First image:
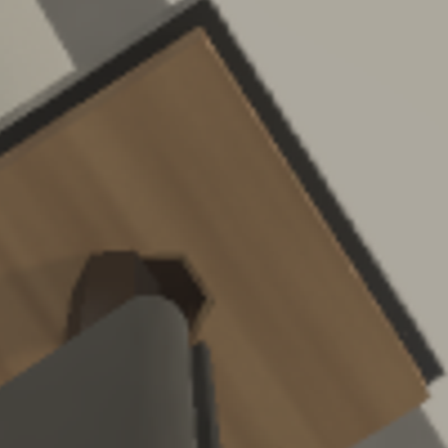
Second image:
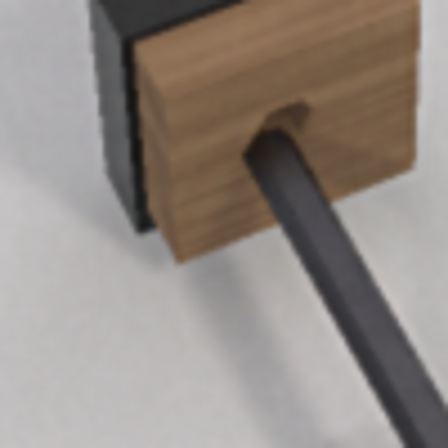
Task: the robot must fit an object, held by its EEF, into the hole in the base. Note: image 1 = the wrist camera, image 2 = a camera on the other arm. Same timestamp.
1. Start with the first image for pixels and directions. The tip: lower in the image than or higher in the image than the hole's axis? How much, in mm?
Higher, 1 mm

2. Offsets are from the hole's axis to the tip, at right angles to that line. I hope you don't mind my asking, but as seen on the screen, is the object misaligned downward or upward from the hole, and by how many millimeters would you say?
Upward, 1 mm

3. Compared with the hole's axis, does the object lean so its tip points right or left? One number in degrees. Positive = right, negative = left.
0
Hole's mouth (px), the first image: [157, 303]
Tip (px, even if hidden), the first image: [115, 287]
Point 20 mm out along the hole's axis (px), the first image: [159, 366]
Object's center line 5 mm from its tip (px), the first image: [114, 301]
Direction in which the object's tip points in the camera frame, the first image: [0.01, -0.28, 0.96]
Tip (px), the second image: [265, 143]
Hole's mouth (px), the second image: [286, 124]
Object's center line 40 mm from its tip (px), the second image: [410, 399]
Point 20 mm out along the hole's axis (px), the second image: [357, 247]
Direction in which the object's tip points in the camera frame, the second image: [-0.45, -0.68, 0.58]
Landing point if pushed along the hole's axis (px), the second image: [264, 142]
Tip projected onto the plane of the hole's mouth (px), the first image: [115, 287]
